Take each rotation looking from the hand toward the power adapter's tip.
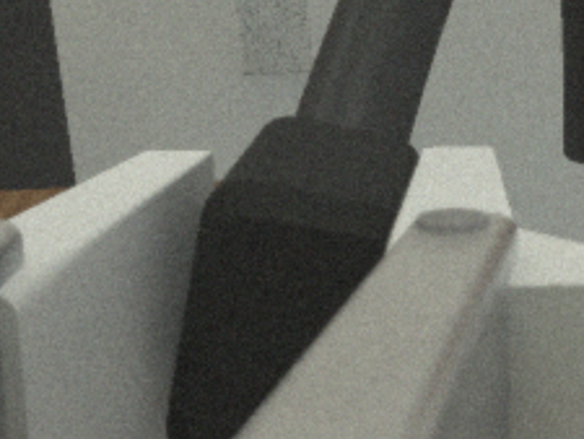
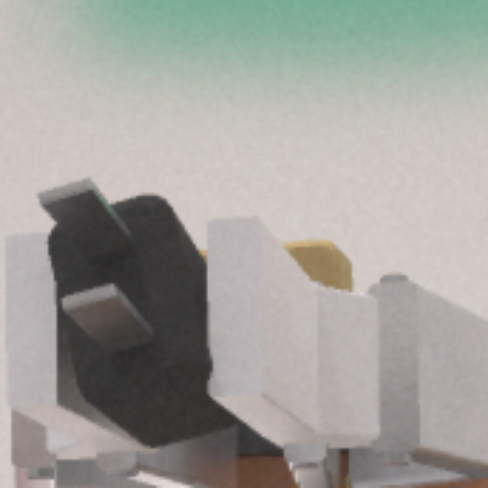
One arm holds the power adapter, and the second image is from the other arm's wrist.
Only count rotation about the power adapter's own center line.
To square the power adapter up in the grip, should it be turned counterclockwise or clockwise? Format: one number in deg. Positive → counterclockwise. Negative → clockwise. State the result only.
13

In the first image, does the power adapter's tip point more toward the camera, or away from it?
Away
